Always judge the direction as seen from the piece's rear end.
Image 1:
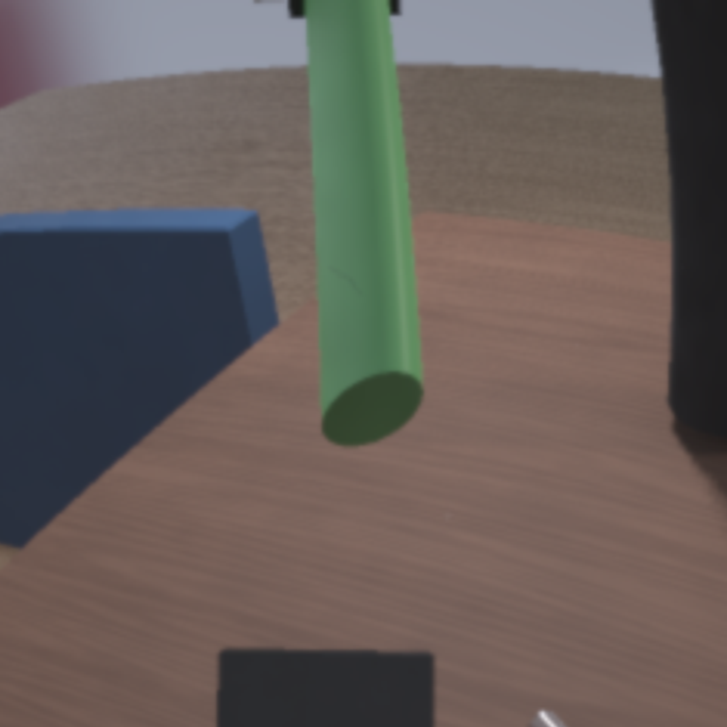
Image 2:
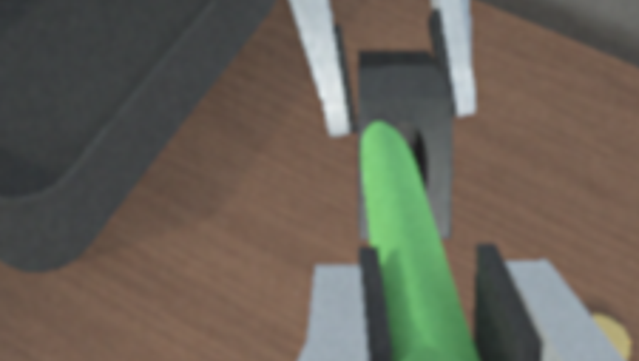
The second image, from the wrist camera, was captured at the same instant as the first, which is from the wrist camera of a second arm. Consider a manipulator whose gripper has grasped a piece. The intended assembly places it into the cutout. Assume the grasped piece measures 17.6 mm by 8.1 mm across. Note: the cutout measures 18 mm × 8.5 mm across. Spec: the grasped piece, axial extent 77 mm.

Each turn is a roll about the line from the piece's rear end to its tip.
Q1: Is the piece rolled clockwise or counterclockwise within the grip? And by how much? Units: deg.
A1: Counterclockwise, 16.8°
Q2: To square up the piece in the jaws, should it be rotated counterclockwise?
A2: No
